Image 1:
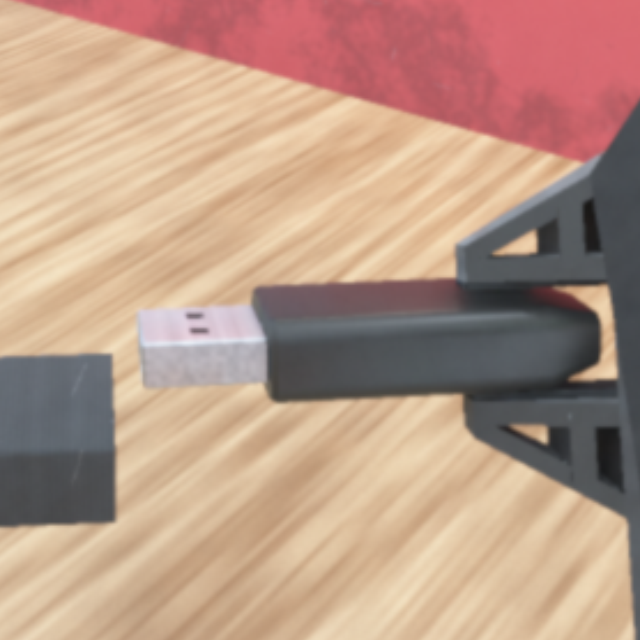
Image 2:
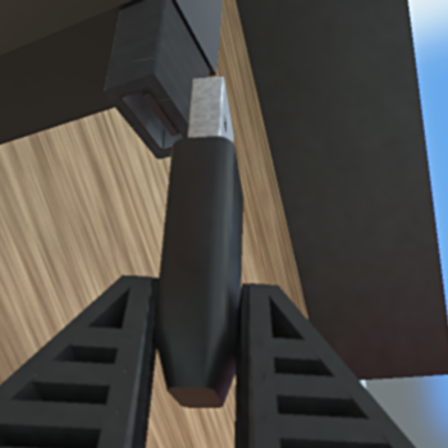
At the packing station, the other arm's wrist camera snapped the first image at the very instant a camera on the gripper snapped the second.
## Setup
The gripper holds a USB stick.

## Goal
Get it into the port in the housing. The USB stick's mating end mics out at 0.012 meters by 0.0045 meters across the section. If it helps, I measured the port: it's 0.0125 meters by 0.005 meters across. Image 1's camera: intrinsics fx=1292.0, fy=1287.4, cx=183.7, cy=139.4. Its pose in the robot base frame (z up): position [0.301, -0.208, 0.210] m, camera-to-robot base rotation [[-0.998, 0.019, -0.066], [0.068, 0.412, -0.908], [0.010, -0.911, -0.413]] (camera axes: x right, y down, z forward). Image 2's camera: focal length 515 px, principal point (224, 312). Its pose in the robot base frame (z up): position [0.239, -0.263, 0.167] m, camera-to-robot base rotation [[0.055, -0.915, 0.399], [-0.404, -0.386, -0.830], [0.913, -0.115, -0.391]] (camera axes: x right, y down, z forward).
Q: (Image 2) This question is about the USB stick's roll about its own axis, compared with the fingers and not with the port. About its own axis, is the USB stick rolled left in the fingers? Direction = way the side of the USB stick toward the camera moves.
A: Yes
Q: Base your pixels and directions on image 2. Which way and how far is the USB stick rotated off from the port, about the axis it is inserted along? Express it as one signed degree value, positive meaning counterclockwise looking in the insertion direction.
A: -16.2°
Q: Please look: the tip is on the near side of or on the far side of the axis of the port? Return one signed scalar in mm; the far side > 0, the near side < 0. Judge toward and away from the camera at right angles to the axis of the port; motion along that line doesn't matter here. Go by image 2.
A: -7.3
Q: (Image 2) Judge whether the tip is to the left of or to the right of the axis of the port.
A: Right
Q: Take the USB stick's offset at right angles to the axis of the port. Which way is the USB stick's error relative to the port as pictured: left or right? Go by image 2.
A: Right
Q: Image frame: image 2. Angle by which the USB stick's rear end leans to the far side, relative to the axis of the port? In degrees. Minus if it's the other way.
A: +0.1
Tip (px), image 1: (139, 347)
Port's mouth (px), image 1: (114, 434)
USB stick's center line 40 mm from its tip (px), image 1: (537, 329)
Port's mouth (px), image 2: (155, 121)
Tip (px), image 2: (214, 108)
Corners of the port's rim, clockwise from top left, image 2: (121, 97), (149, 88), (187, 142), (161, 149)
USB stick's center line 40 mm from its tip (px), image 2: (198, 361)
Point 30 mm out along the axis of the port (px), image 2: (133, 284)
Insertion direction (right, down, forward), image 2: [0.05, -0.92, 0.40]
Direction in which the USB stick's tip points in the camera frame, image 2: [0.04, -0.92, 0.40]
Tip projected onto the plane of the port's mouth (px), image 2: (215, 95)
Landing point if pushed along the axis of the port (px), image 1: (113, 348)
